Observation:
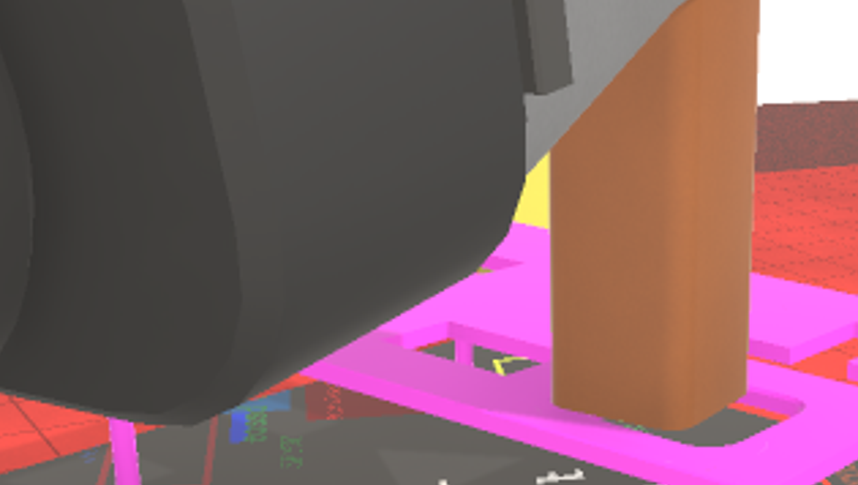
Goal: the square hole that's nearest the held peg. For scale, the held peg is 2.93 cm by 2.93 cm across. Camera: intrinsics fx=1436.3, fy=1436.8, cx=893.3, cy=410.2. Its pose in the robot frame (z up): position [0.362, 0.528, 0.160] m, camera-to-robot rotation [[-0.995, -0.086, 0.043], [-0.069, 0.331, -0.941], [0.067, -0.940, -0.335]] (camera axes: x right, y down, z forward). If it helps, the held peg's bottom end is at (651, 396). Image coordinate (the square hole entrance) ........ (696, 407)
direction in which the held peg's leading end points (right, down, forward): [-0.07, 0.94, 0.34]
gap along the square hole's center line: 1.3 mm
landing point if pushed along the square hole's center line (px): (651, 402)
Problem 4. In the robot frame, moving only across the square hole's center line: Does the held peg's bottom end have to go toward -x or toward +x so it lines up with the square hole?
-x
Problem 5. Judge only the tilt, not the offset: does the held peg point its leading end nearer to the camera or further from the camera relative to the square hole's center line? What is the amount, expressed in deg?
0.0°
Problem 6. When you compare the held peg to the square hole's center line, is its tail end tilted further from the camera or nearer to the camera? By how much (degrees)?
0.0°
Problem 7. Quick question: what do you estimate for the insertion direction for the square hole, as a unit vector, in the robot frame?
[0.00, 0.00, -1.00]
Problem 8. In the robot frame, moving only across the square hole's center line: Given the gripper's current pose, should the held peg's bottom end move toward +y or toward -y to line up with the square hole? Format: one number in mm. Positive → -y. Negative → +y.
-0.3
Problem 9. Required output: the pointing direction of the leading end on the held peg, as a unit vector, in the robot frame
[0.00, 0.00, -1.00]
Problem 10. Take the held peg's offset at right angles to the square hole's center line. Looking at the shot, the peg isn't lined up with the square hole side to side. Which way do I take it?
Right
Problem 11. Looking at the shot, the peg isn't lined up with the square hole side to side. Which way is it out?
Left
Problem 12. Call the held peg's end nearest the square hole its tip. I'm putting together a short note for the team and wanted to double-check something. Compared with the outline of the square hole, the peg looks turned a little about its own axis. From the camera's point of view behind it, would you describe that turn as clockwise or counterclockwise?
Counterclockwise
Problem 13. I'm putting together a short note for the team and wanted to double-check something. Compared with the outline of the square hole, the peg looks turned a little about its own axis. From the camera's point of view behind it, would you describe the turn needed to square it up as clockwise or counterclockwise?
Clockwise
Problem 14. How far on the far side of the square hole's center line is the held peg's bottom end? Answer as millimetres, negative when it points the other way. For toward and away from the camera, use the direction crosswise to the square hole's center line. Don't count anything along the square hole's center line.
2.0
